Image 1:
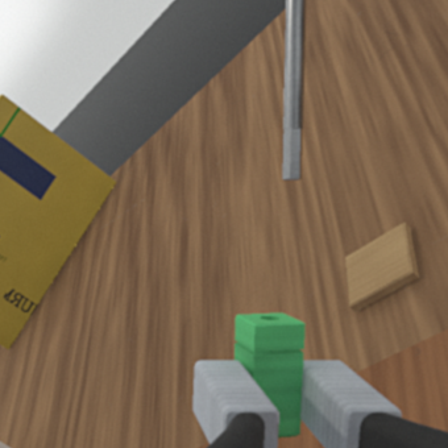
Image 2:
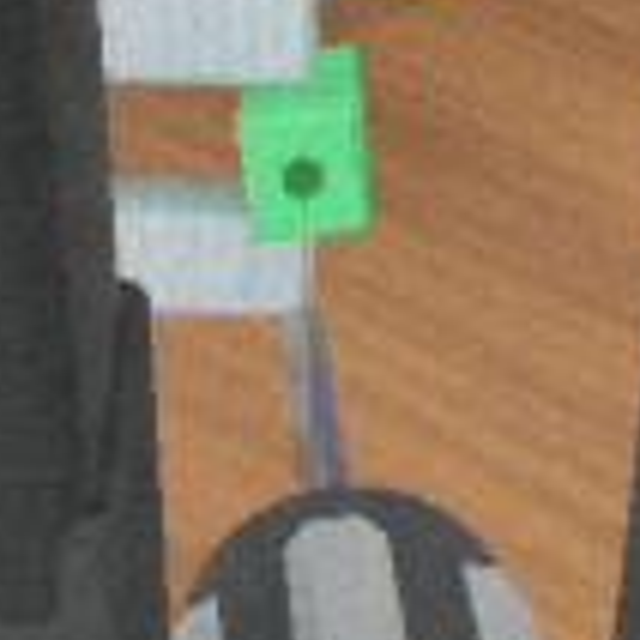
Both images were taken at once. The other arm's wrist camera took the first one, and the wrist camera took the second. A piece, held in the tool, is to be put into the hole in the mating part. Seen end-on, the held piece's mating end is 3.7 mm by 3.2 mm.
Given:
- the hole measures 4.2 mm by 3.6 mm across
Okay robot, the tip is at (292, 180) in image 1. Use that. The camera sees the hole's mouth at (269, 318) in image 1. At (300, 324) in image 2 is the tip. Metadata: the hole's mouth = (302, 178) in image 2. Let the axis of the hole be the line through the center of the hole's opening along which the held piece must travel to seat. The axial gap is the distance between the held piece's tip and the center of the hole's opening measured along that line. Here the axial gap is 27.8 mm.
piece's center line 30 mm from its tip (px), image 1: (295, 25)
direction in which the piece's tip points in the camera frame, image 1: [0.00, 1.00, 0.09]
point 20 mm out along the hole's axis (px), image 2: (296, 249)
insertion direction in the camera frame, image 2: [0.05, -0.53, 0.85]
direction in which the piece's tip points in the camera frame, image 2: [-0.02, -0.53, 0.85]
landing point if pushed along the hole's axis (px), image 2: (308, 219)
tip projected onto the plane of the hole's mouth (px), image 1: (286, 317)

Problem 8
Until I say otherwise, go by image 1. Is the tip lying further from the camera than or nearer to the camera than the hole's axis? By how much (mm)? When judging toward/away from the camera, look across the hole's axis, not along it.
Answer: further, 2 mm

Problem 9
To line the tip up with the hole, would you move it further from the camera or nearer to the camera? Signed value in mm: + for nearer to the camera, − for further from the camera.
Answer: +2

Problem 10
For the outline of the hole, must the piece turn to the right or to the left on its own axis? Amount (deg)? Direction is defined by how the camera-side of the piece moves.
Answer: Hard to tell from this view: probably between 8° left and 23° right. I'd look again from closer, or from another side.

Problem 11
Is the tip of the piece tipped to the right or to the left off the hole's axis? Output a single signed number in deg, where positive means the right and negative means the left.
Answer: +1

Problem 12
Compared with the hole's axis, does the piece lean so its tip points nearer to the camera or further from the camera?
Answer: nearer

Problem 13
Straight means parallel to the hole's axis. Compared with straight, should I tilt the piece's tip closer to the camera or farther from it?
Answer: Farther from the camera.

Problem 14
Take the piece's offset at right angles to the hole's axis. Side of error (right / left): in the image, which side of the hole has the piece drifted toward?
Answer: Right

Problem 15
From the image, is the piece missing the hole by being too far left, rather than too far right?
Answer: No

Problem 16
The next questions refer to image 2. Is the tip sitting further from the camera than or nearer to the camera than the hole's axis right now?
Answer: further

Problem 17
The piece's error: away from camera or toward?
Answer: Away from the camera.
